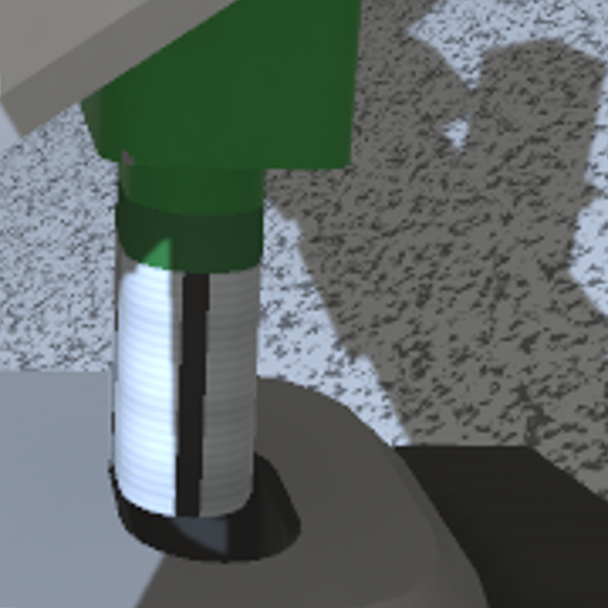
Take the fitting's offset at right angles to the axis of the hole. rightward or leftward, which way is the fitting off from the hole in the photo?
leftward

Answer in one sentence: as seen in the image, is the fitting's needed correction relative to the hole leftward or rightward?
Its needed correction is rightward.

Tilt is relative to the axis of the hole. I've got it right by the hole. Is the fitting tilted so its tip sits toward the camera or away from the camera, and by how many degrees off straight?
Tip toward the camera, 2°

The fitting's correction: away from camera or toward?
Toward the camera.

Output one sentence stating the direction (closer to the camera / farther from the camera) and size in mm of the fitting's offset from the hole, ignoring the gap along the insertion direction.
The fitting is 1.2 mm farther from the camera.

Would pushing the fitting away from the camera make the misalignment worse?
Yes
